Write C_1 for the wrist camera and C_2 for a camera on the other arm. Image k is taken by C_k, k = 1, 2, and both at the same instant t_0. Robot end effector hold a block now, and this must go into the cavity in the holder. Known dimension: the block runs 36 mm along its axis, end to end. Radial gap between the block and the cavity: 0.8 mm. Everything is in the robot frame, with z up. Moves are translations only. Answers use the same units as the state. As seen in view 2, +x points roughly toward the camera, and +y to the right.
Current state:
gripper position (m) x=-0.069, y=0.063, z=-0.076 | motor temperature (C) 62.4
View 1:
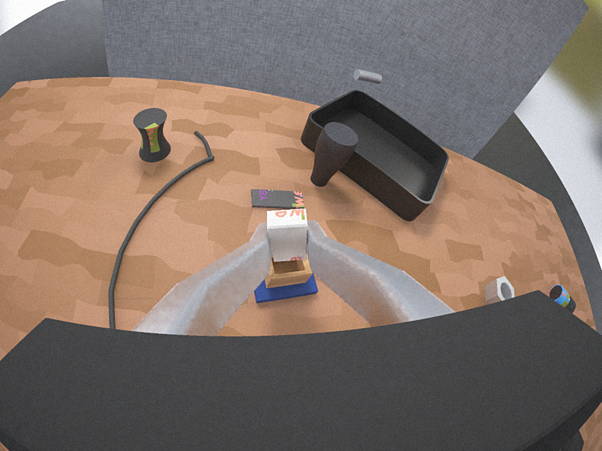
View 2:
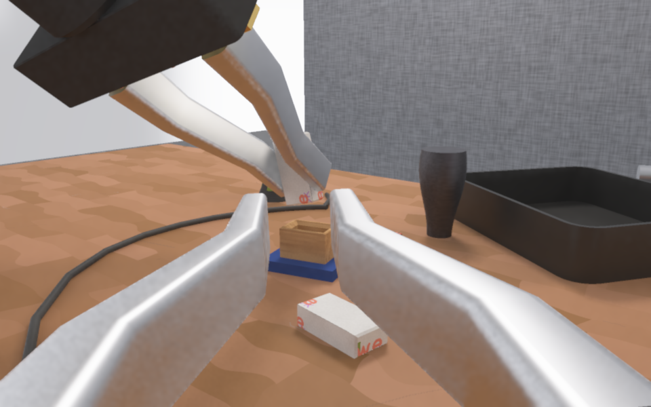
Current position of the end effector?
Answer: x=-0.069, y=0.063, z=-0.076
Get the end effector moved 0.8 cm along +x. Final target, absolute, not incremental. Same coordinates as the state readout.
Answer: x=-0.061, y=0.063, z=-0.076
